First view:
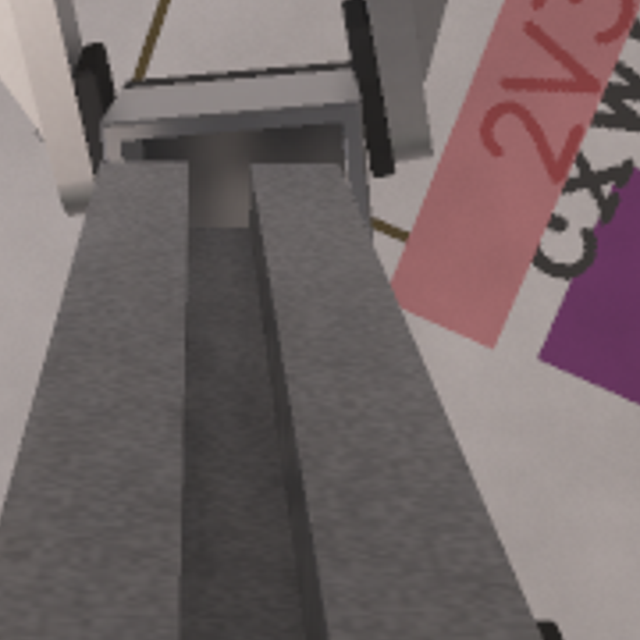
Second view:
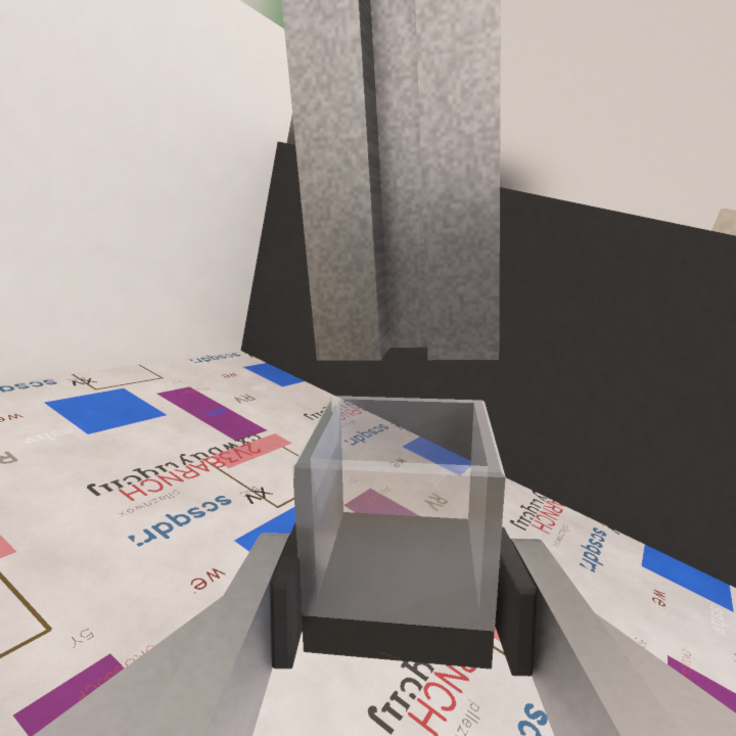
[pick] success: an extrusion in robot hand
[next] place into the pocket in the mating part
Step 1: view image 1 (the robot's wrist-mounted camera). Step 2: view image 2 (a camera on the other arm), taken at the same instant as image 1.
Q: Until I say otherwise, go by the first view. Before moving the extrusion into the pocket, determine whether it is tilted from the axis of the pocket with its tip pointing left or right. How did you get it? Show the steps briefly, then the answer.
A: Tip at (218, 278)
50 mm back along its center line: (229, 498)
If it were straight, that would be at (181, 503)
The difference has a component of 47.7 px right
At about 17.53 px/mm, that's 47.7 / 17.53 = 2.7 mm
Its back end leans asin(2.7 / 50) = 3° that way, so its tip points left
Answer: left
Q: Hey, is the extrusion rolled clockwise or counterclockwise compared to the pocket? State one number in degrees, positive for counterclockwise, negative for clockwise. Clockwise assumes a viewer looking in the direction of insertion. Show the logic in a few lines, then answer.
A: Across its tip, its midline runs from (100, 276) to (336, 280)
Matched to the pocket, that would run from (101, 288) to (336, 268)
So it's rolled about 6° clockwise
Answer: -6
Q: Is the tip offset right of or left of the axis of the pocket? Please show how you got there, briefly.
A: Tip at (218, 278), pocket at (241, 240)
Gap along the axis ≈ 12.1 mm
Pushed straight in, it lands at (223, 244)
Its miss has a component of 18.2 px left
Scale that way ≈ 10.94 px/mm
Offset = 18.2 / 10.94 = 1.7 mm
Answer: left
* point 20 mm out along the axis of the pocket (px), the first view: (234, 299)
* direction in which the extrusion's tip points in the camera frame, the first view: [0.05, -0.13, 0.99]
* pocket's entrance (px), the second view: (402, 427)
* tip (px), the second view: (416, 338)
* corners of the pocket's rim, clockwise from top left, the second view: (340, 398), (473, 402), (488, 466), (310, 458)
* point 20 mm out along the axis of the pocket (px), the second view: (403, 276)
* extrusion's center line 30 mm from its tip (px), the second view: (405, 74)
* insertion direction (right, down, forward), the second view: [0.01, 0.96, 0.28]
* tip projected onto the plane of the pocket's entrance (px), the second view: (415, 426)
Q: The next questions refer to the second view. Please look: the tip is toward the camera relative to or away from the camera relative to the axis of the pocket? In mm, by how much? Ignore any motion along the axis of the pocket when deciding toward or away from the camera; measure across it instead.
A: away, 0.2 mm
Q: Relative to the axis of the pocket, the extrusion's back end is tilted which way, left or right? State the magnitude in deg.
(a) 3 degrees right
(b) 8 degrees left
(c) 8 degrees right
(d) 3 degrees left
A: d
